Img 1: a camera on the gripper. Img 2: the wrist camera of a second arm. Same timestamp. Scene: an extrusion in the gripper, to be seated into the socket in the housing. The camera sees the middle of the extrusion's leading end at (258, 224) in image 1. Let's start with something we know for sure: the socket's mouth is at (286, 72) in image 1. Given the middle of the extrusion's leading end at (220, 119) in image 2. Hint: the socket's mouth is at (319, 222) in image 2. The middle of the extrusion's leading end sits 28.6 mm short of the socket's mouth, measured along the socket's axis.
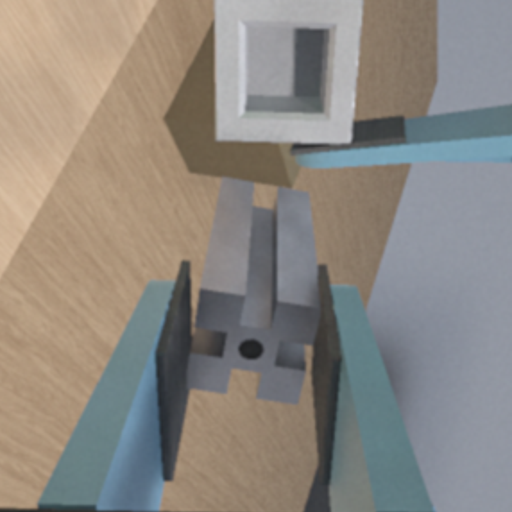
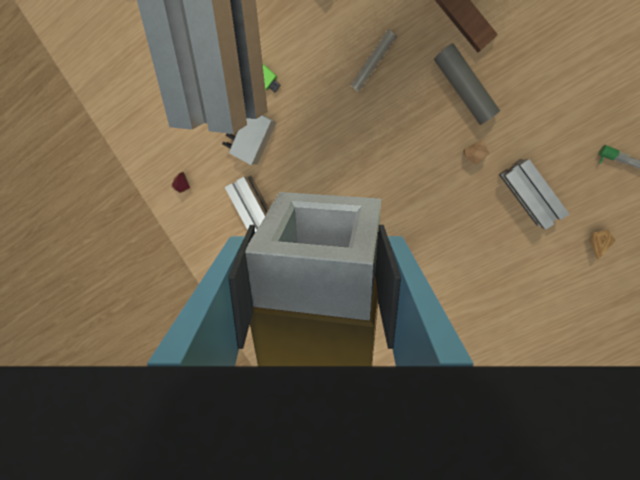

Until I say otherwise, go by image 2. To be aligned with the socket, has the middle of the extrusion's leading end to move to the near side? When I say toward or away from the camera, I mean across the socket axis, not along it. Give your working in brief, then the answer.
Tip at (220, 119), socket at (319, 222)
Gap along the axis ≈ 28.6 mm
Pushed straight in, it lands at (236, 206)
Its miss has a component of 24.4 px to the far side
Scale that way ≈ 1.61 px/mm
Offset = 24.4 / 1.61 = 15.2 mm
Answer: yes
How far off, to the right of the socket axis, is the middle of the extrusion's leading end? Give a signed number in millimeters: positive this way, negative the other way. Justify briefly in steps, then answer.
Tip at (220, 119), socket at (319, 222)
Gap along the axis ≈ 28.6 mm
Pushed straight in, it lands at (236, 206)
Its miss has a component of 80.5 px left
Scale that way ≈ 3.18 px/mm
Offset = 80.5 / 3.18 = 25.3 mm
Answer: -25.3
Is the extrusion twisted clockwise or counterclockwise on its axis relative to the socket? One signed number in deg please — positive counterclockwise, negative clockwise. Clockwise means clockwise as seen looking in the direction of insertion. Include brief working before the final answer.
Across its tip, its midline runs from (191, 116) to (251, 122)
Matched to the socket, that would run from (188, 118) to (254, 120)
So it's rolled about 9° clockwise
Answer: -9
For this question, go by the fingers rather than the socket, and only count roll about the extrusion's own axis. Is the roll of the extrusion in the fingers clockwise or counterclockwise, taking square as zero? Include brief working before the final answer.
Across its tip, its midline runs from (191, 116) to (251, 122)
Square in the fingers, that would run from (188, 118) to (254, 120)
So it's rolled about 9° clockwise
Answer: clockwise
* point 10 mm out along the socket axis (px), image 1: (286, 81)
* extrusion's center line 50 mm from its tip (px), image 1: (251, 339)
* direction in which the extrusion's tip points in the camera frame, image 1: [0.00, -0.50, 0.86]
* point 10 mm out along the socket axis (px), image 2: (318, 192)
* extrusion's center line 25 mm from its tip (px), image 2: (203, 19)
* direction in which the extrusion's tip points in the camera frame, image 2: [0.03, 0.82, 0.57]
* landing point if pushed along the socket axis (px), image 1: (260, 182)
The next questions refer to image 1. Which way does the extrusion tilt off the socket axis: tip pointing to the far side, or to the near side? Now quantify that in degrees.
0°
